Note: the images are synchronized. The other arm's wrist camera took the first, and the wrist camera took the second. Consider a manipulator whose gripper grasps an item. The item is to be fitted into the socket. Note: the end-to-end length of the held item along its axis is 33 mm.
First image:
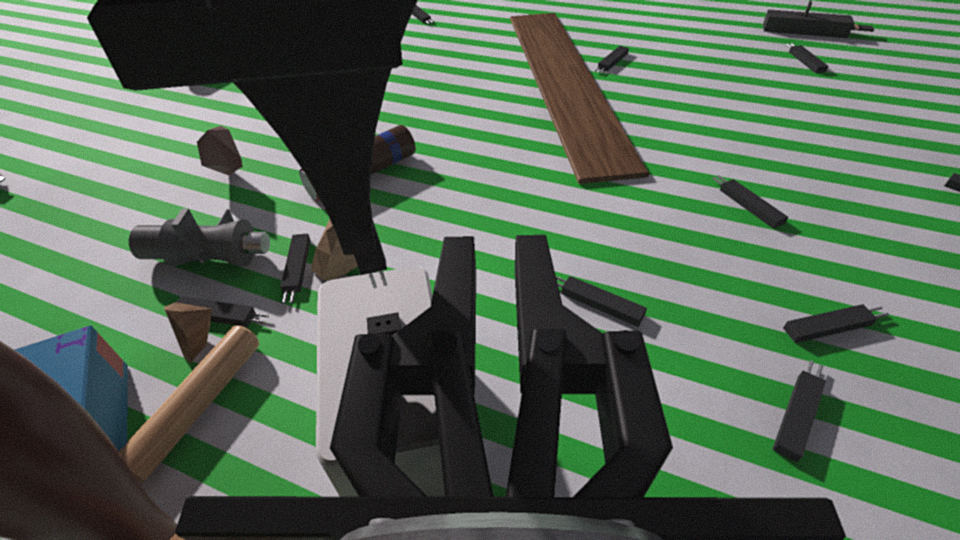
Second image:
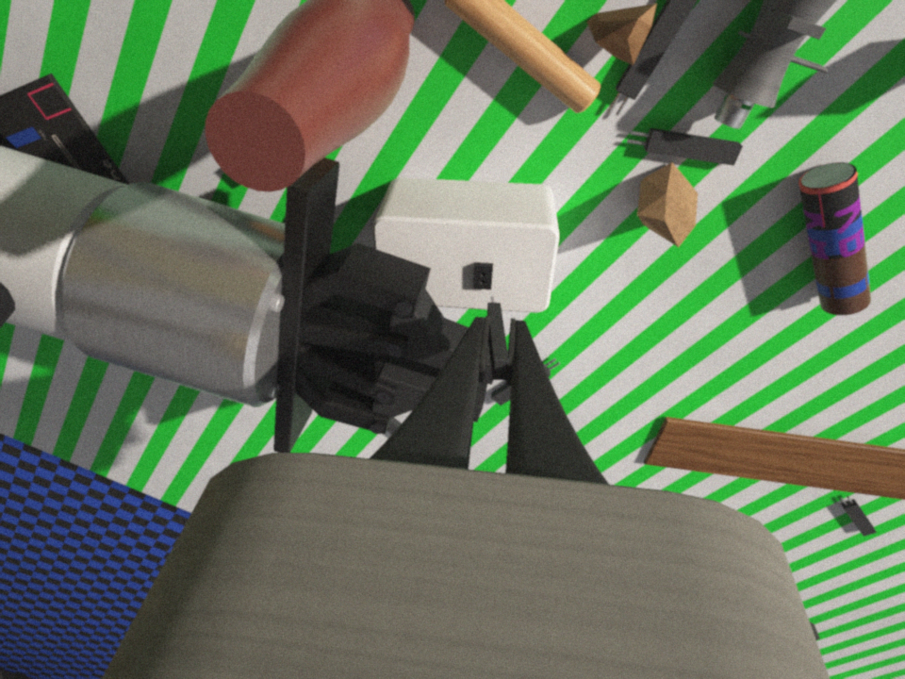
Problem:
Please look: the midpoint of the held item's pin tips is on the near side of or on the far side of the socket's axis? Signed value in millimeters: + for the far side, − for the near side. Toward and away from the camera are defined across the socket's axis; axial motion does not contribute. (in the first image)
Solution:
3.0

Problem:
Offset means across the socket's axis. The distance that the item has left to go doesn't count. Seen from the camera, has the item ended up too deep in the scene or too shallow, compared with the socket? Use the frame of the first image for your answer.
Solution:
Too deep

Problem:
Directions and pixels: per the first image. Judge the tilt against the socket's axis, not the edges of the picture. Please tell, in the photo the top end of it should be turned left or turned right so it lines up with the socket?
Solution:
right

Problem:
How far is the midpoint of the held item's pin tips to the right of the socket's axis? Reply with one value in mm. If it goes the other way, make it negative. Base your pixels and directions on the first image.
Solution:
1.5

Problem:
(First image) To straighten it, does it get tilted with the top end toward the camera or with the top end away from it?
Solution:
Top toward

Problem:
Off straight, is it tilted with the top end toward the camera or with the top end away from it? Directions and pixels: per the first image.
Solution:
Top away

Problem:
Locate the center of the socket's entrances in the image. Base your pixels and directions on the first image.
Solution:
[383, 323]

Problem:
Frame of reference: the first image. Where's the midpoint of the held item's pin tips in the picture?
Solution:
[380, 285]

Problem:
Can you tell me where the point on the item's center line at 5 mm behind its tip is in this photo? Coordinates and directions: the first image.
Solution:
[375, 270]

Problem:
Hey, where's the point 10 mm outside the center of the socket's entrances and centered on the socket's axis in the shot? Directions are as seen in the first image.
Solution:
[376, 297]

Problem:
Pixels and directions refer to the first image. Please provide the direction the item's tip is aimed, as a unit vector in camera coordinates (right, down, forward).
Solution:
[0.13, 0.73, 0.67]

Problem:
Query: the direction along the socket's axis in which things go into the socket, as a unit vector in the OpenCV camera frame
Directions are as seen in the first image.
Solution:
[0.04, 0.69, 0.72]

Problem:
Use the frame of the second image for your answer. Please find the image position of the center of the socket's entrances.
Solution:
[482, 278]

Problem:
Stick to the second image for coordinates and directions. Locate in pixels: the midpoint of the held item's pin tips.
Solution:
[492, 301]

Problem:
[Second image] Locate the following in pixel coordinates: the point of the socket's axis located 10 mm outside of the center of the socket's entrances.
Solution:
[481, 296]

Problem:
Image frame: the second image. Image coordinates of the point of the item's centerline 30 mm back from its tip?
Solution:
[499, 362]

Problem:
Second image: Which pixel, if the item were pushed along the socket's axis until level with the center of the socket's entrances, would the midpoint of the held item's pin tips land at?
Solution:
[492, 282]

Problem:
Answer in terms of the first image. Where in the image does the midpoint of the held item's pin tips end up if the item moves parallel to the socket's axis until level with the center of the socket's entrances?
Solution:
[386, 313]

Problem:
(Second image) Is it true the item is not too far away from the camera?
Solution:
No

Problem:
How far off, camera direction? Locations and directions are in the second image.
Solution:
1.2 mm too far from the camera.
